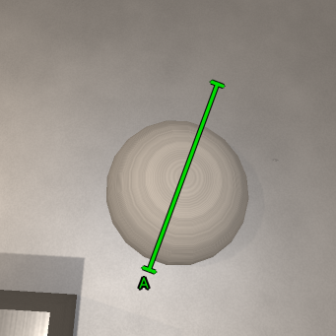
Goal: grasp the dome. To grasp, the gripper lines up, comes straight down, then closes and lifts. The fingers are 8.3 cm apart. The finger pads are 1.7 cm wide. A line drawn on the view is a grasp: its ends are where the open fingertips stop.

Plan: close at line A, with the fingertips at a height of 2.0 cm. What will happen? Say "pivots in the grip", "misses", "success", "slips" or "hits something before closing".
slips
